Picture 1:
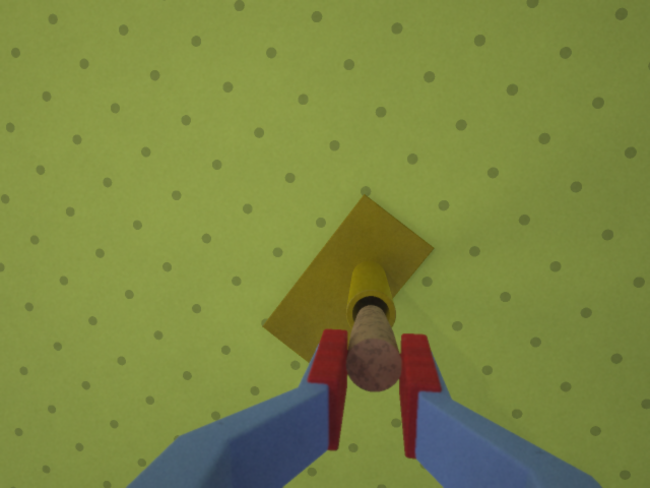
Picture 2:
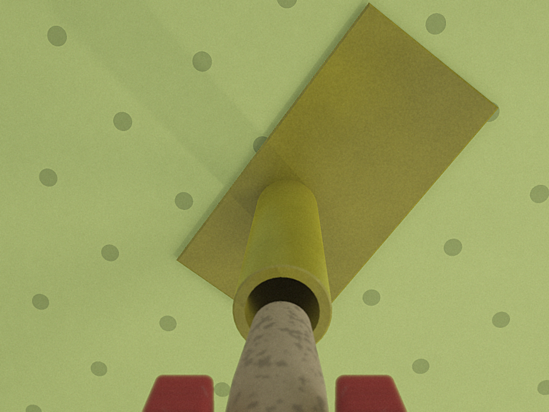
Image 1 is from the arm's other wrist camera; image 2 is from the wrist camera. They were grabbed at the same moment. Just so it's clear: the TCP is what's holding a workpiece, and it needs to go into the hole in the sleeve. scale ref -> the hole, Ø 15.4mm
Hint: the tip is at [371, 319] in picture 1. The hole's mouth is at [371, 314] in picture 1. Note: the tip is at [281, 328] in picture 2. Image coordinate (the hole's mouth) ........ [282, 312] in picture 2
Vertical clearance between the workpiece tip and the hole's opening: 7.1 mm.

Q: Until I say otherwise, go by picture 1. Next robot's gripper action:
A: It's lined up and straight, so slide it straight in.
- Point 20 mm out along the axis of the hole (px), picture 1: [371, 330]
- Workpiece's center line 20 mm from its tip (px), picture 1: [372, 337]
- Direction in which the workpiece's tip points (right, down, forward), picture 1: [0.10, -0.11, 0.99]
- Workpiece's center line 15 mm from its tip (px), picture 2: [279, 371]
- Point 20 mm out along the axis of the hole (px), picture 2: [279, 364]
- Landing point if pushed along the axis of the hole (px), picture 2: [282, 312]
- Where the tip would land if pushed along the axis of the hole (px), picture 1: [371, 314]
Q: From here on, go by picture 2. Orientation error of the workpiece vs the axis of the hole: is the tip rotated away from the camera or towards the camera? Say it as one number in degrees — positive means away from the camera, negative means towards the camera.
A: 0
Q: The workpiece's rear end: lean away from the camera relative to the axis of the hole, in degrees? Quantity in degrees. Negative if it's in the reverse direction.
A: 0
